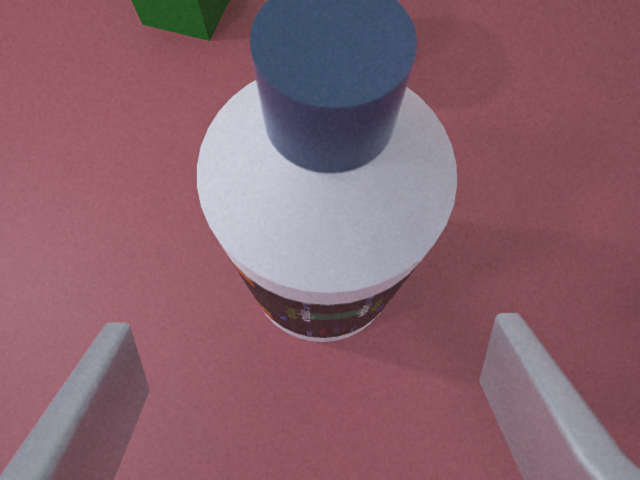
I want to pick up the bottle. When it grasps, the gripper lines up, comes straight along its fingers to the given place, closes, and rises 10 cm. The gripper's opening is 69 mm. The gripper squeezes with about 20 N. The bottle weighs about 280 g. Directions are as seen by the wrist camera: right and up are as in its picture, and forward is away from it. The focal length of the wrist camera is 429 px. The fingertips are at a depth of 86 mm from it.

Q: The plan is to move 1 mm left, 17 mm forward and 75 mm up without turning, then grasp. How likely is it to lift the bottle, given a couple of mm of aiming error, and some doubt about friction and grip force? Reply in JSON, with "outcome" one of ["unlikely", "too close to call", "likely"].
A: {"outcome": "likely"}
